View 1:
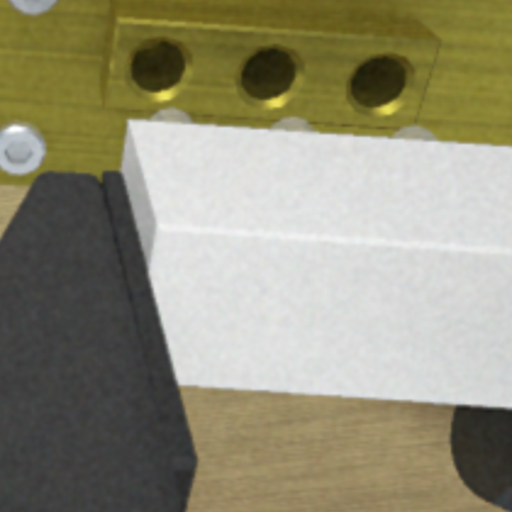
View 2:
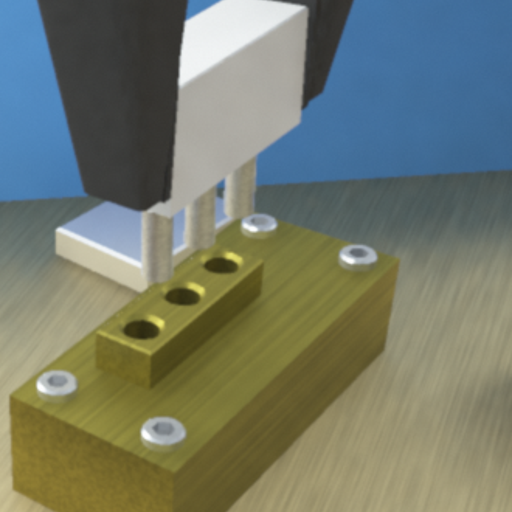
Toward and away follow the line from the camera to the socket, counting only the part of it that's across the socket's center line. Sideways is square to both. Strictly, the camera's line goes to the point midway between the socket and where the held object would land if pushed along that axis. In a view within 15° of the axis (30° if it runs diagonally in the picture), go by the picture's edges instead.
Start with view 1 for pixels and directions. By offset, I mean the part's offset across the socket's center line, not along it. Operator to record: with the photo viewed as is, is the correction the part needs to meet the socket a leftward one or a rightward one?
Rightward

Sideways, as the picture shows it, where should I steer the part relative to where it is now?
Further right

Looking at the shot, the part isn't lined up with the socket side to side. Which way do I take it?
Right

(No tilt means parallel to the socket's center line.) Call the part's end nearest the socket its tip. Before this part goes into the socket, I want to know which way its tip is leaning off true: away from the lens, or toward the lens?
Away from the lens

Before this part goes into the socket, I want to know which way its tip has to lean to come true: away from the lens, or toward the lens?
Toward the lens

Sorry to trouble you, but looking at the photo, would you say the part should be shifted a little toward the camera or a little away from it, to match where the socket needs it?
toward
